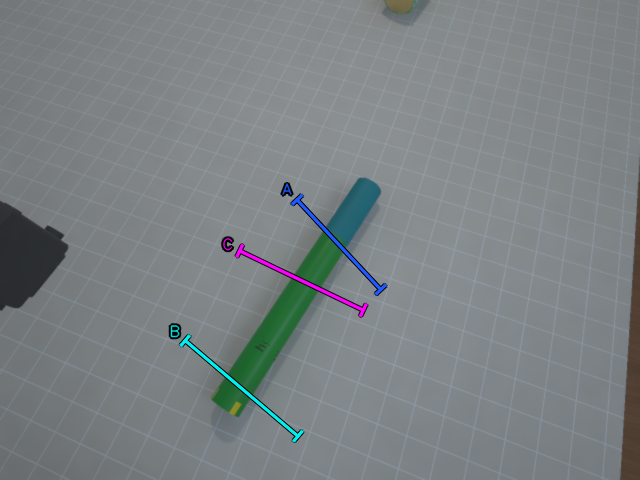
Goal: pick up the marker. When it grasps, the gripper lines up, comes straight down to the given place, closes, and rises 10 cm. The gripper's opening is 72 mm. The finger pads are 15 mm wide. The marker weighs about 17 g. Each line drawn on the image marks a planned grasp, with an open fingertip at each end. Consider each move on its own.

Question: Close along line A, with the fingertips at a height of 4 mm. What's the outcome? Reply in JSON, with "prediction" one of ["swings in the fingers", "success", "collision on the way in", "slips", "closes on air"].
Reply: {"prediction": "success"}

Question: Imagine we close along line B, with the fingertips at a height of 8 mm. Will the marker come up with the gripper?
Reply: Yes
